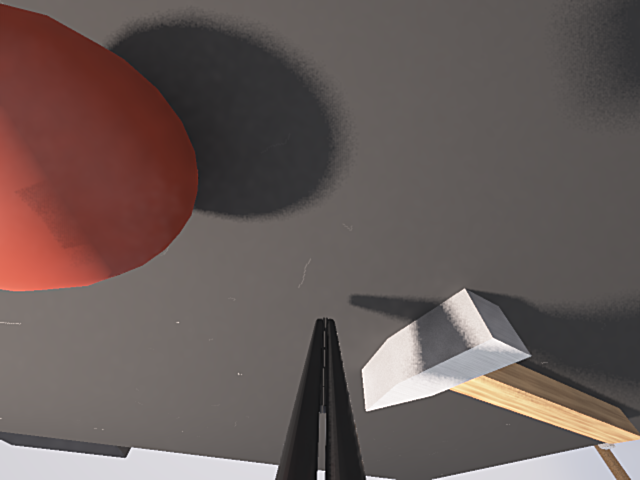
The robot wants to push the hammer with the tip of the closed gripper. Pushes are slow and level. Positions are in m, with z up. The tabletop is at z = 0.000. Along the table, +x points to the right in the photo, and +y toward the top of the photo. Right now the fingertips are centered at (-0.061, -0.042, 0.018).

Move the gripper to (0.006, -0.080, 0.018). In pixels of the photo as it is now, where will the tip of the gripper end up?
(438, 363)

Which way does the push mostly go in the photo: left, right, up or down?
right

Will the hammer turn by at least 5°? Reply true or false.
false
